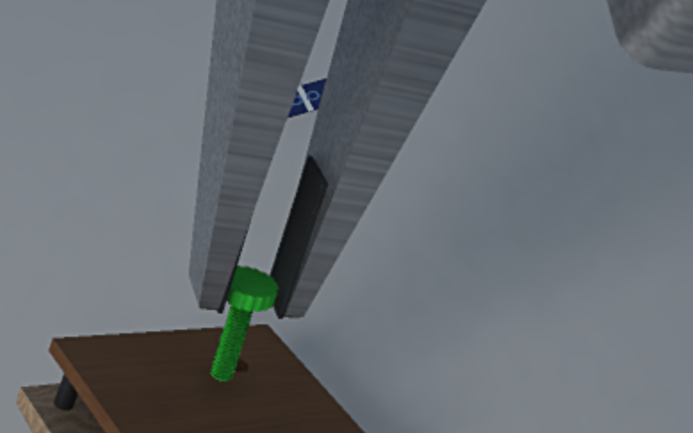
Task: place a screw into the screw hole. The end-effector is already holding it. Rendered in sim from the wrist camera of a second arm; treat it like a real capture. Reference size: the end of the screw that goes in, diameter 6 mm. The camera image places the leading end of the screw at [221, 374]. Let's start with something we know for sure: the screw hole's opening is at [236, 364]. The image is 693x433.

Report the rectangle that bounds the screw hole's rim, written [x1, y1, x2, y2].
[225, 356, 248, 371]

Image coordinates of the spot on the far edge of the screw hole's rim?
[239, 358]

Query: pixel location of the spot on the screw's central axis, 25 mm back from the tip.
[246, 294]

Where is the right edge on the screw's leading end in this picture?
[232, 378]

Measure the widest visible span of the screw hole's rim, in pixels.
25 px

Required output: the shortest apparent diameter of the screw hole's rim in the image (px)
13 px

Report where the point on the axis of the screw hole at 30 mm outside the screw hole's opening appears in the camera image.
[276, 271]

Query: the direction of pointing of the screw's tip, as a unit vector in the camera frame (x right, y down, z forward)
[-0.32, 0.82, 0.48]

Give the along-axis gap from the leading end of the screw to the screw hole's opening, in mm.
1.7 mm

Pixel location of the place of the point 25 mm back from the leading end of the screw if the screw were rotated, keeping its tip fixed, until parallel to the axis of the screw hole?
[255, 295]

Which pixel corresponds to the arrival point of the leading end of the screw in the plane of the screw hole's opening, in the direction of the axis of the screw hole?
[219, 379]

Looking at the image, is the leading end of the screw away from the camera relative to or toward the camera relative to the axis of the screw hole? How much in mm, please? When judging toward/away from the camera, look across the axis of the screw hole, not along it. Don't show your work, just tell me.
Toward, 10.4 mm

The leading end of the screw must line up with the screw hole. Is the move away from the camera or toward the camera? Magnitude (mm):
Away, 10.4 mm

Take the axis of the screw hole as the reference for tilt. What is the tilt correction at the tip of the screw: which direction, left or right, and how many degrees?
Left, 5°
